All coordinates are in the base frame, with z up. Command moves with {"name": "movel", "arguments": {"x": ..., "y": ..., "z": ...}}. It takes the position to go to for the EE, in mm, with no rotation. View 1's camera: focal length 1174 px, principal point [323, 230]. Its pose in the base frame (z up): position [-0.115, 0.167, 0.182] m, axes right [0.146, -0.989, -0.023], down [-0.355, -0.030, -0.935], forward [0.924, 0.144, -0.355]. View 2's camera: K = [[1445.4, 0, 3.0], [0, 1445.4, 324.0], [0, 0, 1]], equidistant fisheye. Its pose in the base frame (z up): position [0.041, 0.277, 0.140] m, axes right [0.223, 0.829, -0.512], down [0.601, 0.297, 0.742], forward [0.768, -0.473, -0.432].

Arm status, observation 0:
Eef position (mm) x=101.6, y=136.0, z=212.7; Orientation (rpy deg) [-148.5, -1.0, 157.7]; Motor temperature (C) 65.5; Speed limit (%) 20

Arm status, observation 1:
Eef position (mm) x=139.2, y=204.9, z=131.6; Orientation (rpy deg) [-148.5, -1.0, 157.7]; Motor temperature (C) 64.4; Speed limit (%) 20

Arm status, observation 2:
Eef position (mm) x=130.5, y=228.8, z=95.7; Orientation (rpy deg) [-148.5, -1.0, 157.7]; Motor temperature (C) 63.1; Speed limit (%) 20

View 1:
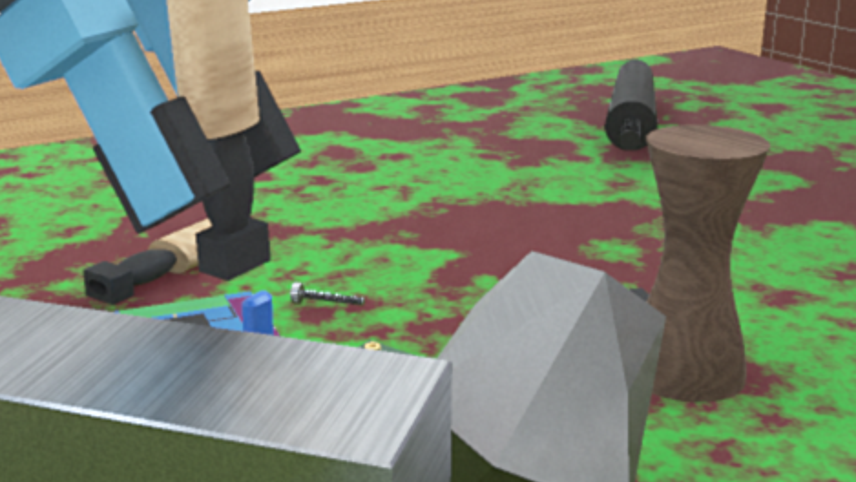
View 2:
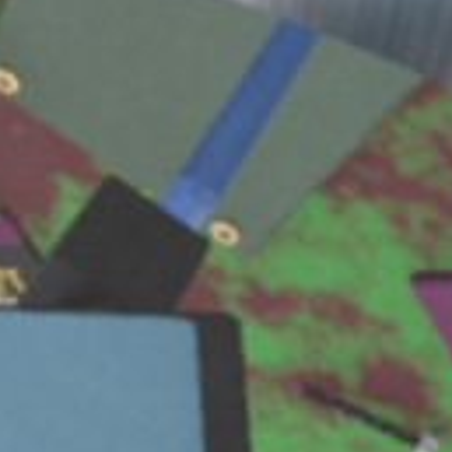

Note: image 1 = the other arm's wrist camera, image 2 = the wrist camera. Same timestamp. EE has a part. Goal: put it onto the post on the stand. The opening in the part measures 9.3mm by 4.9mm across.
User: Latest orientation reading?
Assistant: [-148.5, -1.0, 157.7]
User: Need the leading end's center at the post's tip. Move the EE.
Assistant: {"name": "movel", "arguments": {"x": 140.2, "y": 226.2, "z": 84.0}}
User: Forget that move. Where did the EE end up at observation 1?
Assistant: x=139.2, y=204.9, z=131.6
